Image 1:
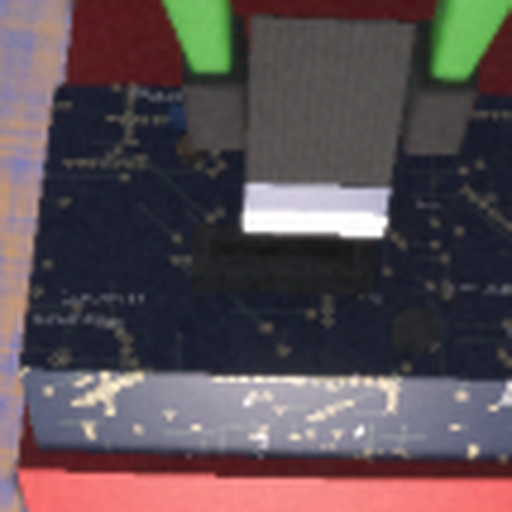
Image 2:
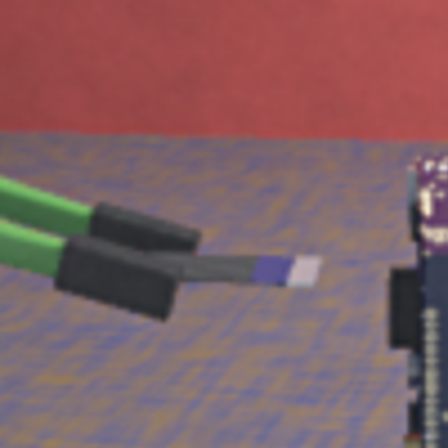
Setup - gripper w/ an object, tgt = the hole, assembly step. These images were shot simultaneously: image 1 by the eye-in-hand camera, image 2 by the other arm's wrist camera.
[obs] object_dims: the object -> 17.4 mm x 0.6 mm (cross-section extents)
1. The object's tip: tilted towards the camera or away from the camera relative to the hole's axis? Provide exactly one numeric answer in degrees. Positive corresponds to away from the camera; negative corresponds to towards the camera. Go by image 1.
2

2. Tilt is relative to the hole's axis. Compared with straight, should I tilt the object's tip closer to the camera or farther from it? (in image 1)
Closer to the camera.

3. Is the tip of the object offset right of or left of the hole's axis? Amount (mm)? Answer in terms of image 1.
3.8 mm right

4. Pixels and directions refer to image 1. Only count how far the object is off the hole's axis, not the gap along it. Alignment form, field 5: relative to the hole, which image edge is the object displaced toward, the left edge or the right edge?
Right edge

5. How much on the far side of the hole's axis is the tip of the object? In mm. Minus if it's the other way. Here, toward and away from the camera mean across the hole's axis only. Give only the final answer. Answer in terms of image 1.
-4.7

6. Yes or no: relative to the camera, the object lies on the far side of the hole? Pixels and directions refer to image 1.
No
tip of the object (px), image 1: (313, 230)
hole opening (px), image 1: (283, 248)
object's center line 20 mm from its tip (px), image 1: (322, 134)
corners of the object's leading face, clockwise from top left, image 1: (245, 225), (381, 230), (381, 234), (245, 229)
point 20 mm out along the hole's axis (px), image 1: (285, 156)
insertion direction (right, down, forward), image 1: [-0.01, 0.59, 0.81]
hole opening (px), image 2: (388, 306)
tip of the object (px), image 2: (317, 271)
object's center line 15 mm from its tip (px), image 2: (224, 268)
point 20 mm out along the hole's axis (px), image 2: (262, 306)
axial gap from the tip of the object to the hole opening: 11.4 mm
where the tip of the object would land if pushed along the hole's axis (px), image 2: (388, 271)
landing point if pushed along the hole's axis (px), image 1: (310, 279)
